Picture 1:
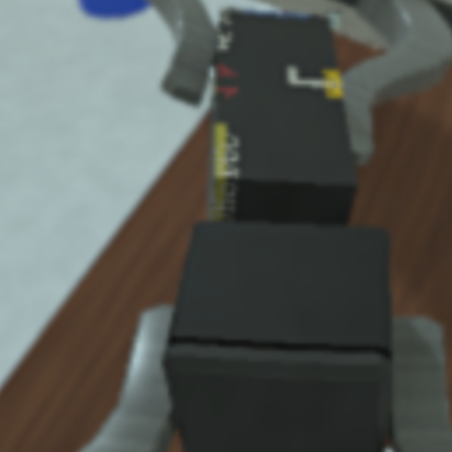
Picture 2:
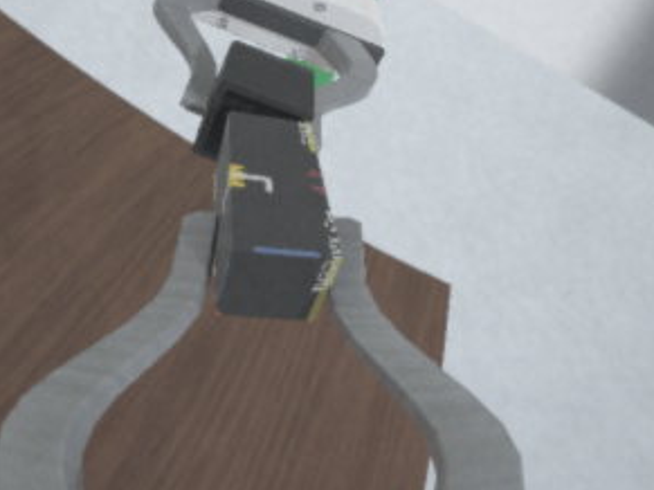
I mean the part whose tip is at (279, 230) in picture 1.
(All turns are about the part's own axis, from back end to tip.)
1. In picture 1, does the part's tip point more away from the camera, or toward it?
Toward

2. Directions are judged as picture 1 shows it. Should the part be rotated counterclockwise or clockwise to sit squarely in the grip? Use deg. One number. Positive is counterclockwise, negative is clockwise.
-14

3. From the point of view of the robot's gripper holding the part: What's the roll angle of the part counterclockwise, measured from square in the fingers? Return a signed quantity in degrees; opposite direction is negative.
-14

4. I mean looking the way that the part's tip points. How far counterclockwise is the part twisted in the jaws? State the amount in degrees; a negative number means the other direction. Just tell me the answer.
-14

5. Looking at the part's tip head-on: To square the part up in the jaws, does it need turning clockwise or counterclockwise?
Clockwise

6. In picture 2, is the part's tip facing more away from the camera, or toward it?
Away
